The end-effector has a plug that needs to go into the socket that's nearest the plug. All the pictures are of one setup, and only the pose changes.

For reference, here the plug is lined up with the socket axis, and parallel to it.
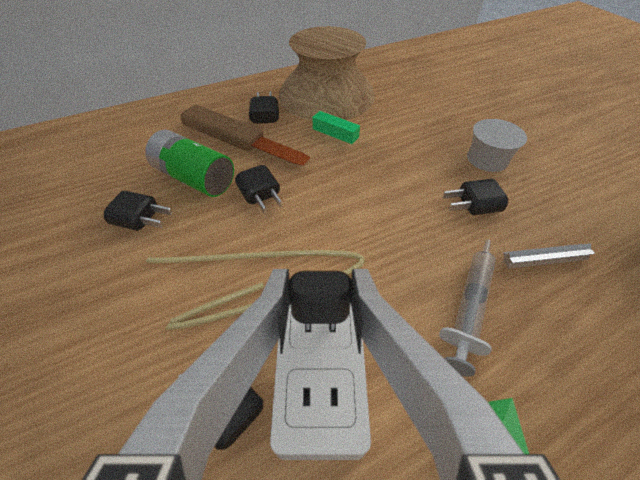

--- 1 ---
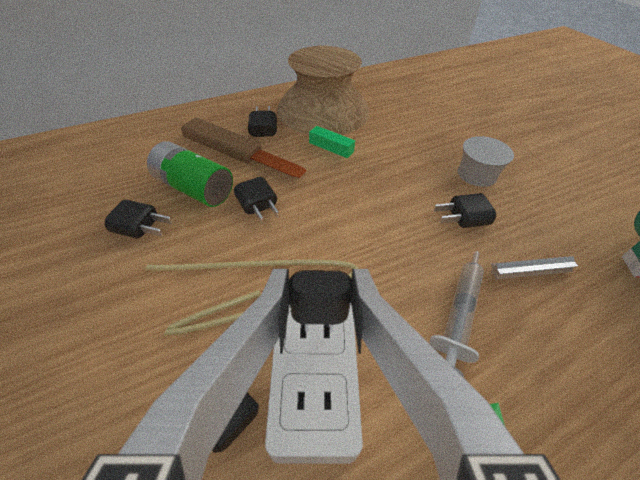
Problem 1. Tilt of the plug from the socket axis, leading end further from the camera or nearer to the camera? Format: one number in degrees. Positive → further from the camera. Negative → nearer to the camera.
0
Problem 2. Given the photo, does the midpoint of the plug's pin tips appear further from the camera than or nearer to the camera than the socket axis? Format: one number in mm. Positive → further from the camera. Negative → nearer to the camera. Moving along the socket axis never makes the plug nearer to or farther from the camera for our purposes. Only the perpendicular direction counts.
-1.3
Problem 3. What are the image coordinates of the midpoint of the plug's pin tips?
(319, 326)
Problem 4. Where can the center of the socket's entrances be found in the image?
(314, 331)
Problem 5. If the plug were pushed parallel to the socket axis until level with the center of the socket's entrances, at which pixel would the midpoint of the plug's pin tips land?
(318, 333)
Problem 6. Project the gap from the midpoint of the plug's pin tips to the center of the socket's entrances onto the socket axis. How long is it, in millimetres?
8.5 mm

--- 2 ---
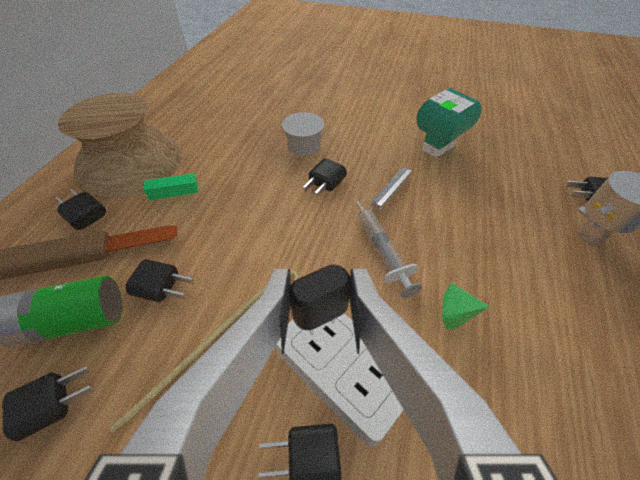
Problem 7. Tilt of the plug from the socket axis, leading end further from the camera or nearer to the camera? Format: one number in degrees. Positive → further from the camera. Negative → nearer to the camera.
0
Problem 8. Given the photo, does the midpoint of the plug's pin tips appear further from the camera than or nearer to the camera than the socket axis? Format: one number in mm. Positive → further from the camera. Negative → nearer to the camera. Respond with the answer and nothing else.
-4.7
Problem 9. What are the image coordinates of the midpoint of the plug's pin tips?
(320, 324)
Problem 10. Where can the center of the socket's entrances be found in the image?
(322, 338)
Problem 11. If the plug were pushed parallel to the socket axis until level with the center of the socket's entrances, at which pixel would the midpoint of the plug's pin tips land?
(320, 346)
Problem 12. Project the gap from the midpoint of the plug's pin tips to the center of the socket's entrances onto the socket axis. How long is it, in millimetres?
29.6 mm

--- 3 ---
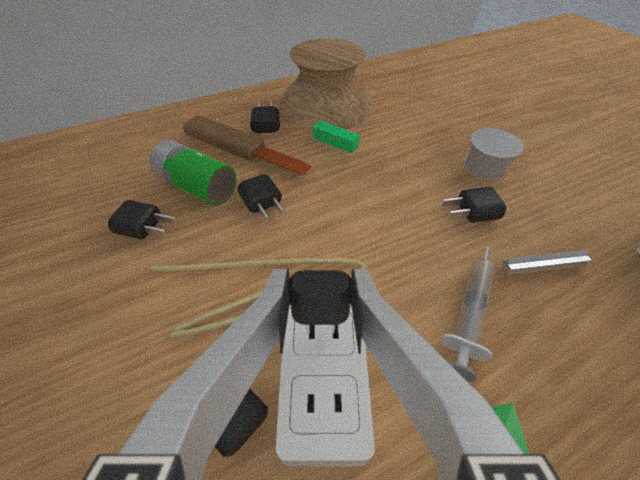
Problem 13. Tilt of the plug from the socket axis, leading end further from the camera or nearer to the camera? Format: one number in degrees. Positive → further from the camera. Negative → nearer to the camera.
-2
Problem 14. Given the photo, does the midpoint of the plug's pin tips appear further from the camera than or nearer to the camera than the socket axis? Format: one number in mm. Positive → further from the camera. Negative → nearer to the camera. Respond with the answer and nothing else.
-0.1
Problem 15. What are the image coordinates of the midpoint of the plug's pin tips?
(320, 327)
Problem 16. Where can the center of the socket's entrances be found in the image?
(323, 331)
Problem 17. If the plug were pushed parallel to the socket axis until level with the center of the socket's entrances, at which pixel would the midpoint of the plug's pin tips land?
(320, 331)
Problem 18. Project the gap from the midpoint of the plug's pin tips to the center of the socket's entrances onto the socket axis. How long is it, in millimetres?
5.4 mm

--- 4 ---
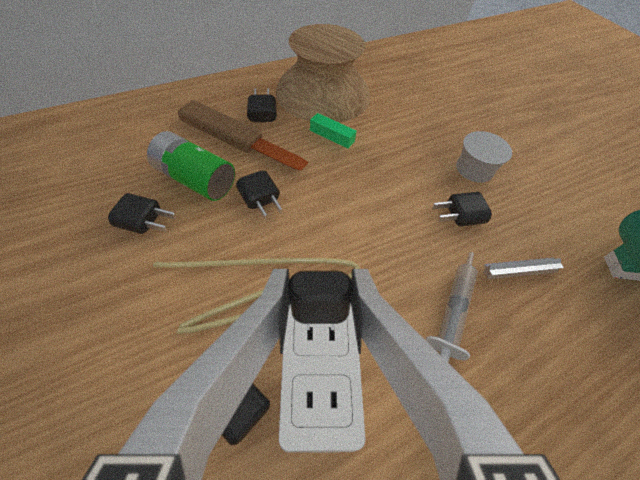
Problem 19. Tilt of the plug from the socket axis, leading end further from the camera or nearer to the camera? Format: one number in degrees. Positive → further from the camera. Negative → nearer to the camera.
-4
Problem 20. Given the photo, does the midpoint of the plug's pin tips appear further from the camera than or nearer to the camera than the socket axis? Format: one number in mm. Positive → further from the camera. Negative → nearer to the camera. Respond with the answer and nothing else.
-3.0
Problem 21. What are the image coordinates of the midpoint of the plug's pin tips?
(320, 324)
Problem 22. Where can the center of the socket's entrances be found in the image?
(321, 333)
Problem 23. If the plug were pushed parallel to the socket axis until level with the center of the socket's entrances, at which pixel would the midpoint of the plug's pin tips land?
(318, 338)
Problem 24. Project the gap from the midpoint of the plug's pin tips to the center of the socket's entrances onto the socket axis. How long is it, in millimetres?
22.4 mm

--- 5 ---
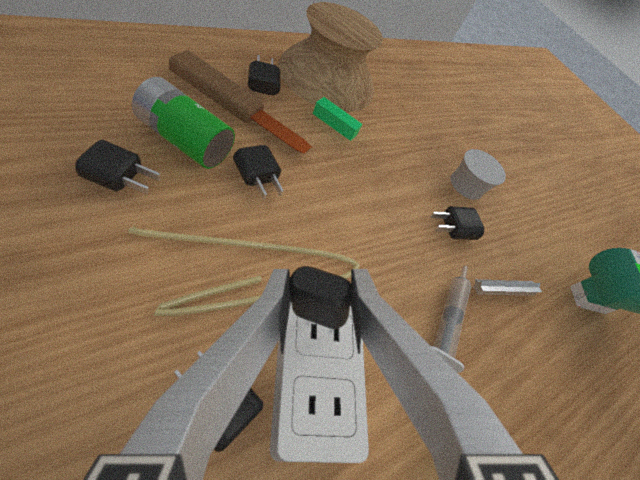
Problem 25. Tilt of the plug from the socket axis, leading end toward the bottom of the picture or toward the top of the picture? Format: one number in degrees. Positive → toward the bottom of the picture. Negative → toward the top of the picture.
+6
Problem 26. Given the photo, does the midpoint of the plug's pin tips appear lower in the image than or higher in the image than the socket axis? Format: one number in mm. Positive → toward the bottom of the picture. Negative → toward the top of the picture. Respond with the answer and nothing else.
-2.5
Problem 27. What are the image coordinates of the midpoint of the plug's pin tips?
(320, 324)
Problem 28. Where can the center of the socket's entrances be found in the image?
(325, 332)
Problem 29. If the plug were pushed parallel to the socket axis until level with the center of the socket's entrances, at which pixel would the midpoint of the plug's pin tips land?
(317, 327)
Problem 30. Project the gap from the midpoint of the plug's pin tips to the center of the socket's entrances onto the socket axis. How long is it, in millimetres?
4.7 mm

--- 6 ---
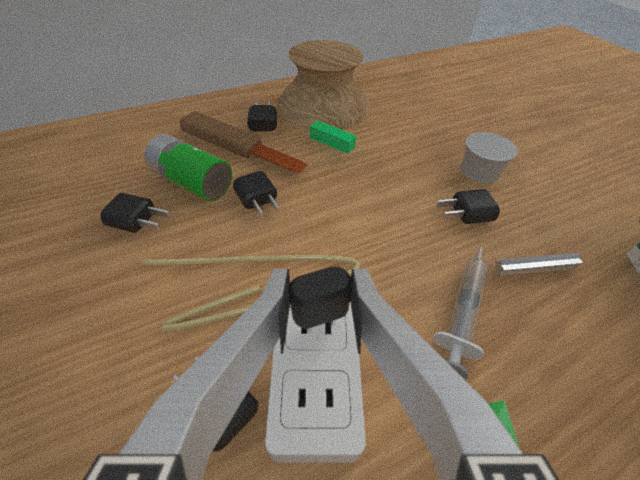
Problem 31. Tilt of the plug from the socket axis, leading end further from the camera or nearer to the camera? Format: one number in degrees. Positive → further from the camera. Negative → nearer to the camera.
+2
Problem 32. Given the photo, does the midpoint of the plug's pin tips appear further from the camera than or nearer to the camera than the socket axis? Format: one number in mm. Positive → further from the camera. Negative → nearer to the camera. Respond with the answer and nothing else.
+0.3
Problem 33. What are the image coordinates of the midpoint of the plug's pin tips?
(320, 324)
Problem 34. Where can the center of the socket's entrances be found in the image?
(316, 326)
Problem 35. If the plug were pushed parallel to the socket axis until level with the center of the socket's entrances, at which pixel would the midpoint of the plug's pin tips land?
(320, 326)
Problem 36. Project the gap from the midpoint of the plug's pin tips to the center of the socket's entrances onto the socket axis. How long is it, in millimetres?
2.4 mm

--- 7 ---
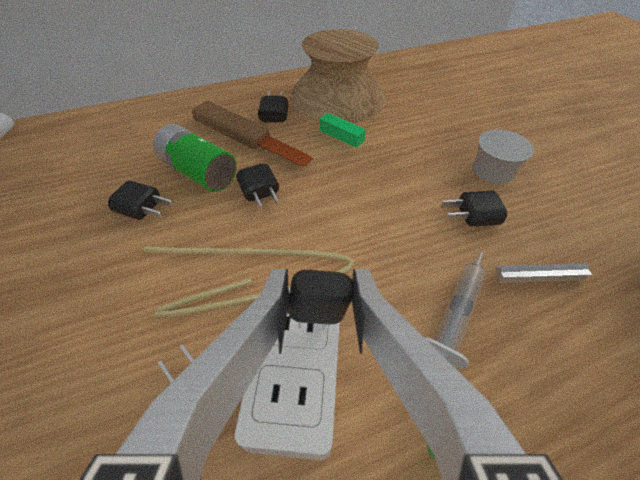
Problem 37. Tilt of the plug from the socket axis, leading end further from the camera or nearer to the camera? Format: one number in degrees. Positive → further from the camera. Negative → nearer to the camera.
+2
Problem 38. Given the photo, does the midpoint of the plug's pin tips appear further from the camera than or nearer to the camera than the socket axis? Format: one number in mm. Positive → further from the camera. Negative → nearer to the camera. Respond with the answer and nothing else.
-1.8
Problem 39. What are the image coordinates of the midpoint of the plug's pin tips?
(311, 323)
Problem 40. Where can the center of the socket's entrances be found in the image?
(298, 324)
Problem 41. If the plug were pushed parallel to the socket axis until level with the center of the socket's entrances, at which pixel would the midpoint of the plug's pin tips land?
(311, 326)
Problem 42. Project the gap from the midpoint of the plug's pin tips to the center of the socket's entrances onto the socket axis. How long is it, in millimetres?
2.9 mm
